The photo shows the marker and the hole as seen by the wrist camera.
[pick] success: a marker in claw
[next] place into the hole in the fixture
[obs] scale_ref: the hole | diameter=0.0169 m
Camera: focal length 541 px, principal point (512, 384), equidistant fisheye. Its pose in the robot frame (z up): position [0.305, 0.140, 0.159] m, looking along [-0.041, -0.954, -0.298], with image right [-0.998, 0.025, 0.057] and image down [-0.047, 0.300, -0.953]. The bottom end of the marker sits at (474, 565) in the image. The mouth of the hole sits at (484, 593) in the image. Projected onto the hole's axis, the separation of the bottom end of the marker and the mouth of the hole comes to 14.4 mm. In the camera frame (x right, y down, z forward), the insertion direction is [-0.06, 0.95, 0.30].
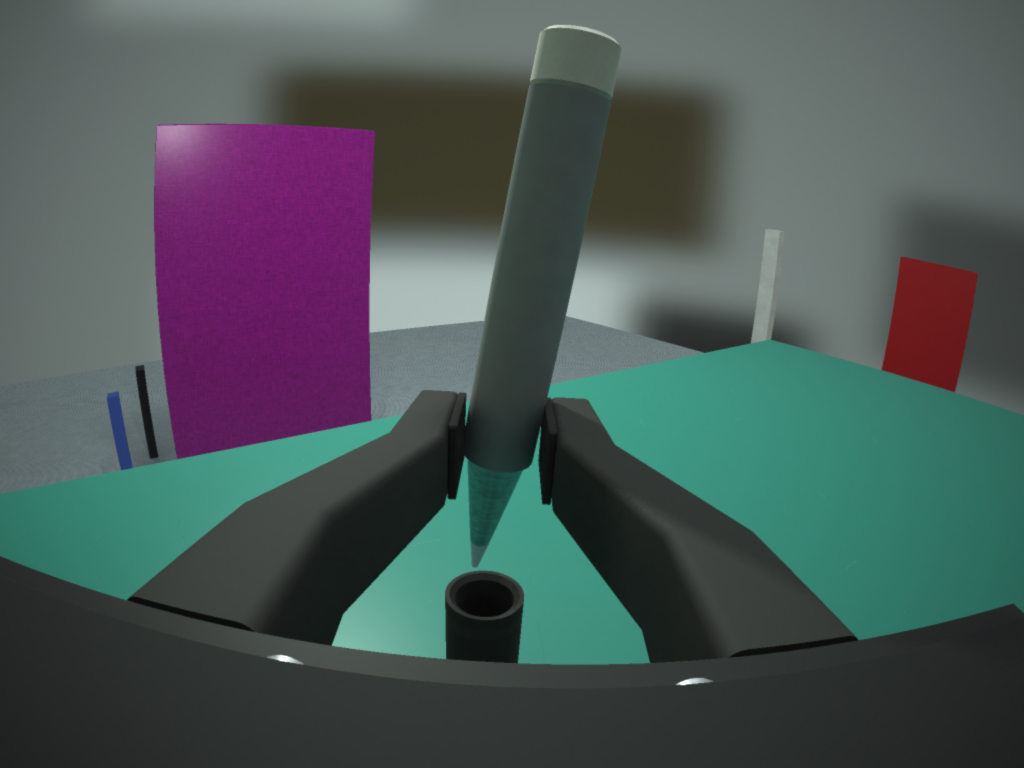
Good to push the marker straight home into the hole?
Not yet. Tilt the marker's rear end 7° left and 3° to the far side, pivoting on its leading end. Move the marker 2.9 mm right and 5.7 mm to the far side. Then slide it straight in.

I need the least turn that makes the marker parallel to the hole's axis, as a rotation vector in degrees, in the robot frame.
[3, 7, 0]

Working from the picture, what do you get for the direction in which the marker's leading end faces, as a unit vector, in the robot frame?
[0.13, -0.06, -0.99]

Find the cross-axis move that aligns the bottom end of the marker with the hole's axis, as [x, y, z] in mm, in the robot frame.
[-2.9, -5.7, 0.0]
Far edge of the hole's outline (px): (485, 576)
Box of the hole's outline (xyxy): [454, 576, 514, 613]
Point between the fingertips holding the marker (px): (503, 427)
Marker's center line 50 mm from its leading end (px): (510, 389)
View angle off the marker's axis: 50°
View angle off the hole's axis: 50°
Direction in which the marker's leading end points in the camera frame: [-0.19, 0.92, 0.35]
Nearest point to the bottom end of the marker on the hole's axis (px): (486, 553)
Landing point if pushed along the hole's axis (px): (473, 606)
